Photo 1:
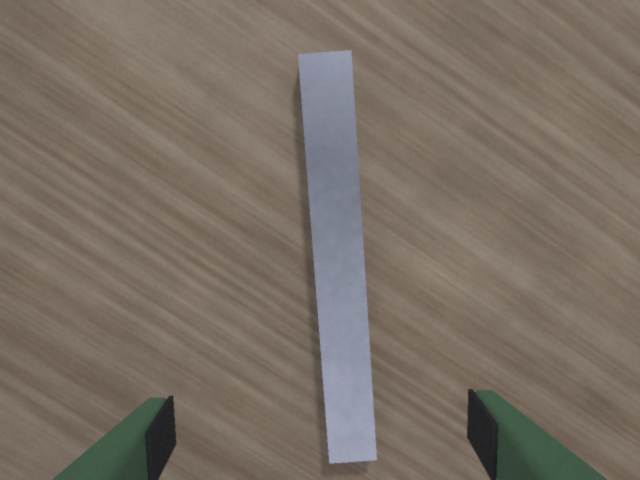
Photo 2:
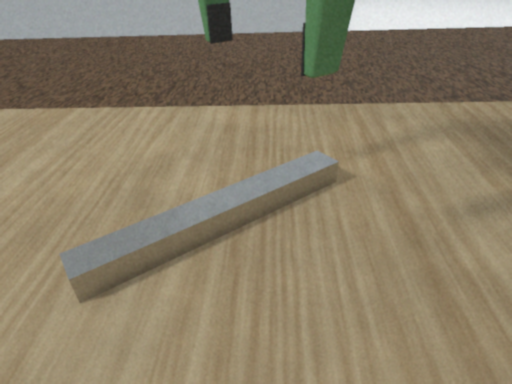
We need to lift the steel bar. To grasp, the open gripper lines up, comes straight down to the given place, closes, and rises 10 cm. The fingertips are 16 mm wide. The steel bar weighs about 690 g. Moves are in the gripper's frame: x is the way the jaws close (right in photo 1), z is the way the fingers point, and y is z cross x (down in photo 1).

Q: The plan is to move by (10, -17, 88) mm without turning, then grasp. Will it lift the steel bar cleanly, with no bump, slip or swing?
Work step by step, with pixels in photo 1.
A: Open fingertips: (247, 292) and (432, 288)
Their height above the table: 21 mm
Way in: clear.
Between the pads: nothing. They close 2 mm short of it.
Answer: No
